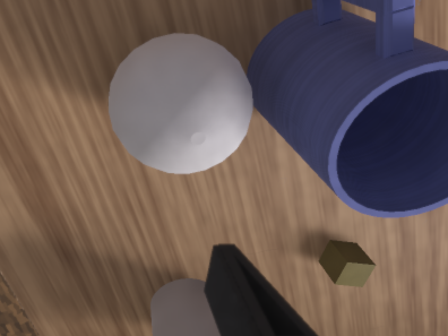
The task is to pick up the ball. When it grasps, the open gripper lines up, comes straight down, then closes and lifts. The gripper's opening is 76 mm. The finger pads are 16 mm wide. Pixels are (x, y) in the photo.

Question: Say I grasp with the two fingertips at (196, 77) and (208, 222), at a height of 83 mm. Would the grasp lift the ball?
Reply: No
